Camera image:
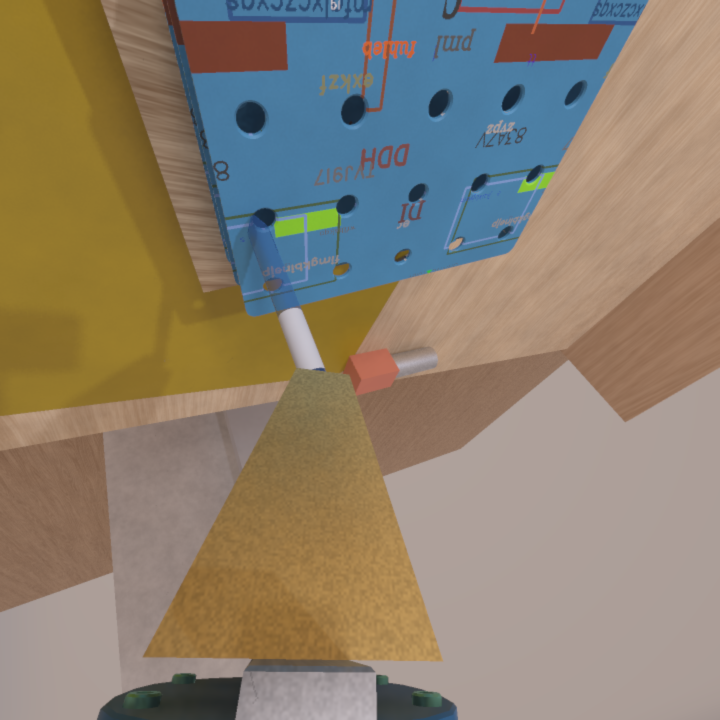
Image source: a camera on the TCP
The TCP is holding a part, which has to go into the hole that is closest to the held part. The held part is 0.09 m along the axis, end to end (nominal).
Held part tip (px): (253, 217)
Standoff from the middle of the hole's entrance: 0 mm
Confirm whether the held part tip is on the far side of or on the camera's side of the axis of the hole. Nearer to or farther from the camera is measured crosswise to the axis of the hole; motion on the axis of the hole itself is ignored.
Camera's side
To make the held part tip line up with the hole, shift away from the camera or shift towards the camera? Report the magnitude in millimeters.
Away, 3 mm
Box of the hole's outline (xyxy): [252, 209, 276, 230]
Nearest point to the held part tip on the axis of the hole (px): (265, 220)
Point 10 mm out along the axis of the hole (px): (272, 236)
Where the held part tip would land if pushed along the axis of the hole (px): (252, 216)
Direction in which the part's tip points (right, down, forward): [-0.38, -0.86, 0.33]
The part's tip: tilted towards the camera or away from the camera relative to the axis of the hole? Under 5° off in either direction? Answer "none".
Towards
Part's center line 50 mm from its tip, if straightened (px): (296, 311)
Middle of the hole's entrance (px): (264, 220)
